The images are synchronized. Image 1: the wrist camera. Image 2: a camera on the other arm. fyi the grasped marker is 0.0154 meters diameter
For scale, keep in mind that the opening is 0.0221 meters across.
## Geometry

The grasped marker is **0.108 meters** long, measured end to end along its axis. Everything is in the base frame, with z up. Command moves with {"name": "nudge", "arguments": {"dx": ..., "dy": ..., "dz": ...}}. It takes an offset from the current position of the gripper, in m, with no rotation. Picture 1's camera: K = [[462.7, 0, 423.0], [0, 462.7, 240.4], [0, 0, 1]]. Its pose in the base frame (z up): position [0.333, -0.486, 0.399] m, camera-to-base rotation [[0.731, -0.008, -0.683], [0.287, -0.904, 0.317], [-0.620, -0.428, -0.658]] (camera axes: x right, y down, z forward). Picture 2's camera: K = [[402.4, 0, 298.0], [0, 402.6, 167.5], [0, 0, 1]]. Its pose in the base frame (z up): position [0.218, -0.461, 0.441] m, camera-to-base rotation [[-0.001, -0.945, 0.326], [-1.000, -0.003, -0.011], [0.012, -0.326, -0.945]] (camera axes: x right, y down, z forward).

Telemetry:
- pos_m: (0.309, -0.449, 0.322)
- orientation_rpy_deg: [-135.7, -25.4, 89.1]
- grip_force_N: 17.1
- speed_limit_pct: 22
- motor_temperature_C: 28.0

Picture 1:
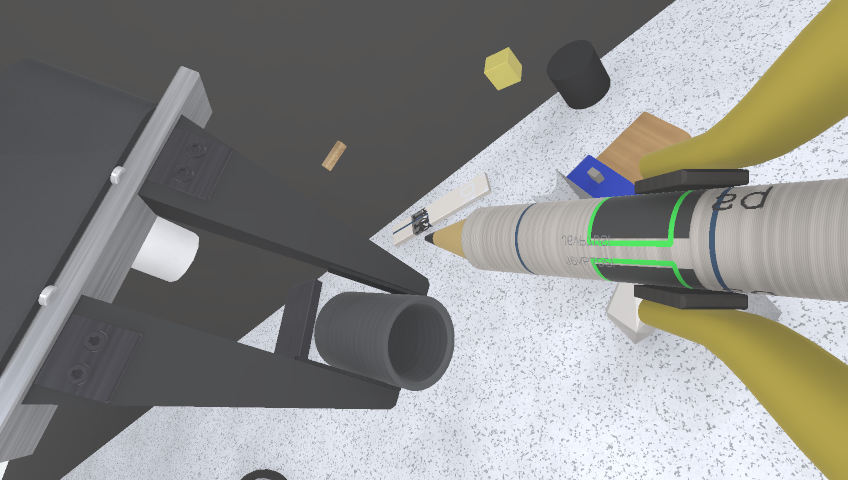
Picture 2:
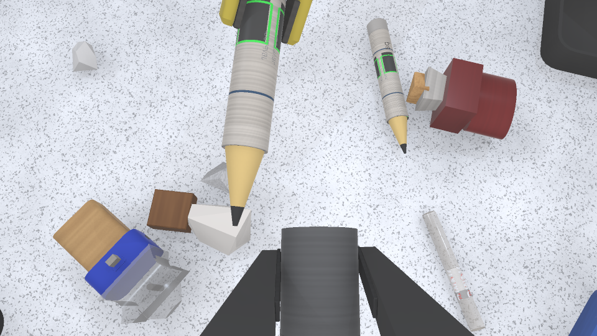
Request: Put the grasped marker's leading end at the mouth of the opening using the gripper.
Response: {"name": "nudge", "arguments": {"dx": 0.001, "dy": -0.028, "dz": -0.010}}
